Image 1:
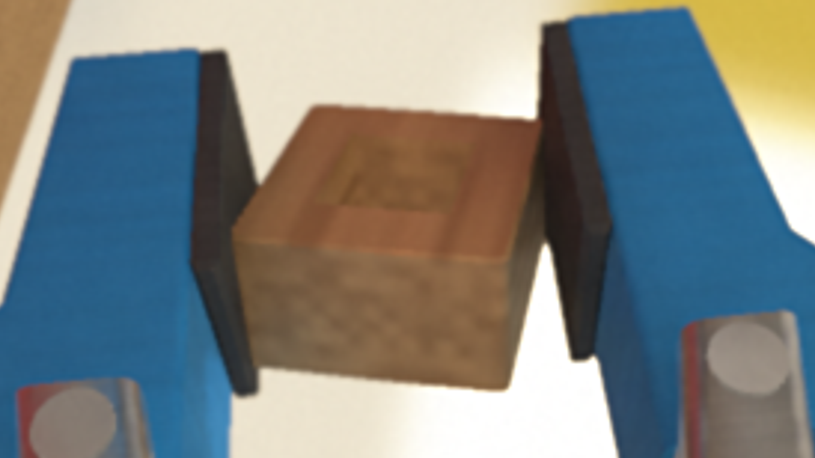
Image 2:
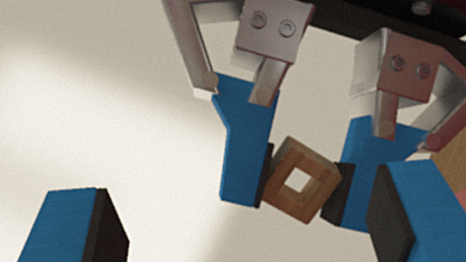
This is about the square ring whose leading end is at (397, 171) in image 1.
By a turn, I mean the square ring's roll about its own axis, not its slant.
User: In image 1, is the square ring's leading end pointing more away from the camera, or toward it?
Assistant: Toward
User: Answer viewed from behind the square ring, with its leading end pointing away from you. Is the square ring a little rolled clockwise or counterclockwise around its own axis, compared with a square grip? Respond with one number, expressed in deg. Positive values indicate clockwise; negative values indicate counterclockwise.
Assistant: -16.6
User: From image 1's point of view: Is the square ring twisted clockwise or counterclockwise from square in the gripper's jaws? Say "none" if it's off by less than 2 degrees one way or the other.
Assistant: Clockwise
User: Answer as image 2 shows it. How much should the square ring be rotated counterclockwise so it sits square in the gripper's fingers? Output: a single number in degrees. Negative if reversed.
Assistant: +16.6
